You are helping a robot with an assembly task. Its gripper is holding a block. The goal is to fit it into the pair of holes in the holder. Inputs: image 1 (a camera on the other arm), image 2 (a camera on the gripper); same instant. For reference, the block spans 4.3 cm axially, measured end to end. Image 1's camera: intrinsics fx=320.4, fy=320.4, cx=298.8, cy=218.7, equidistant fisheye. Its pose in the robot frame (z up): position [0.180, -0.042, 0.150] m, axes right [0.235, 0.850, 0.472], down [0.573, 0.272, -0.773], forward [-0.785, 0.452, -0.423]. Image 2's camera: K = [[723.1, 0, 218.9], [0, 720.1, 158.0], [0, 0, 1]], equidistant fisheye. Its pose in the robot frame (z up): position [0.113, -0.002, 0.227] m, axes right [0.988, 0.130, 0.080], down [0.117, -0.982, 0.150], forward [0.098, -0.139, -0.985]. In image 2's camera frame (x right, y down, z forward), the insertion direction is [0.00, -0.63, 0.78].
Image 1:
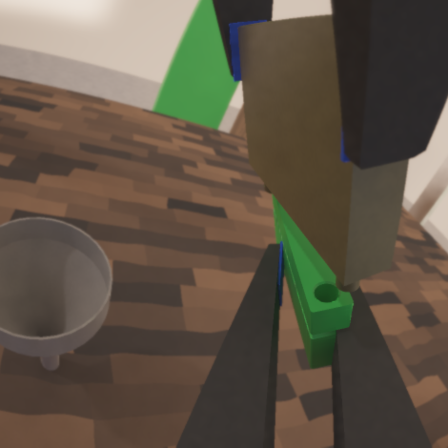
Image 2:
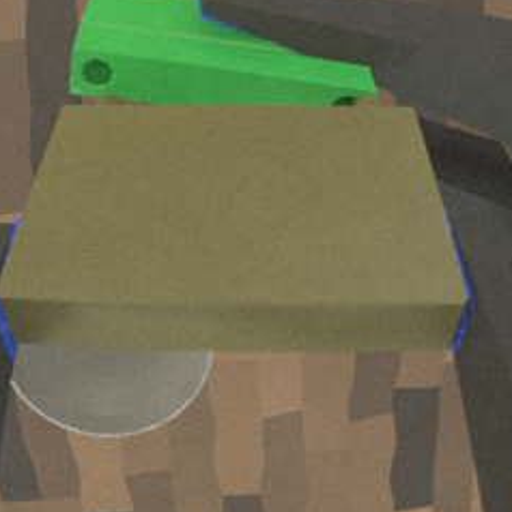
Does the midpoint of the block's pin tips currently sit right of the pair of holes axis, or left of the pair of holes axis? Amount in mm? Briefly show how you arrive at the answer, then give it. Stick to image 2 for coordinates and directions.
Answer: Leading end at (238, 103), pair of holes at (224, 91)
Gap along the axis ≈ 1.9 mm
Pushed straight in, it lands at (238, 97)
Its miss has a component of 13.7 px right
Scale that way ≈ 6.56 px/mm
Offset = 13.7 / 6.56 = 2.1 mm
Answer: 2.1 mm right
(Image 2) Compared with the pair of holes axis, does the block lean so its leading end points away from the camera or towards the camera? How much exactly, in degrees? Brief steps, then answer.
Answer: If it were straight, the block would be seen about 35° from end-on
It's seen about 34° from end-on
Its tail end leans 35 - 34 = 1° towards the camera, so its leading end points away from the camera
Answer: 1 deg away
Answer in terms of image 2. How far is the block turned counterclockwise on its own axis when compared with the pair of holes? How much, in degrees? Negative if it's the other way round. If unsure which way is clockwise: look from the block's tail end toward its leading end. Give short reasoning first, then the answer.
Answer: Across its leading end, its midline runs from (97, 104) to (380, 105)
Matched to the pair of holes, that would run from (97, 80) to (374, 127)
So it's rolled about 11° counterclockwise
Answer: 11
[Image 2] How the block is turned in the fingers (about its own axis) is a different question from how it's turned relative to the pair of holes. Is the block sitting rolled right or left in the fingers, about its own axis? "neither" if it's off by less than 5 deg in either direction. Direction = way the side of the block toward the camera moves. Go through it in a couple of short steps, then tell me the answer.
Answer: Across its leading end, its midline runs from (97, 104) to (380, 105)
Square in the fingers, that would run from (97, 104) to (380, 105)
So it's rolled about 0°
Answer: neither
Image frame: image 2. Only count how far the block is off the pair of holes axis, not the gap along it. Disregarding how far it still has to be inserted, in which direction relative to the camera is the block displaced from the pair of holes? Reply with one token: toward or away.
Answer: away
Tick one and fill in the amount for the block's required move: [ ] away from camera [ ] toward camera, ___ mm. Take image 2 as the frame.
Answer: Toward camera, 1.1 mm
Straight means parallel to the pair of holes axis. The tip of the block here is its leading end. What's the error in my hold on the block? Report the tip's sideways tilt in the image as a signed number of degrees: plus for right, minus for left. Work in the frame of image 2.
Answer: 3°
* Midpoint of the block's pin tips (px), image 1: (302, 228)
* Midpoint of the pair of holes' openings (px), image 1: (303, 229)
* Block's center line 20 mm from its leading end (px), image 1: (300, 142)
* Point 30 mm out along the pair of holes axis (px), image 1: (299, 99)
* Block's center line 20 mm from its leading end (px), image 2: (235, 189)
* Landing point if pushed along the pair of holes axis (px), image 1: (302, 235)
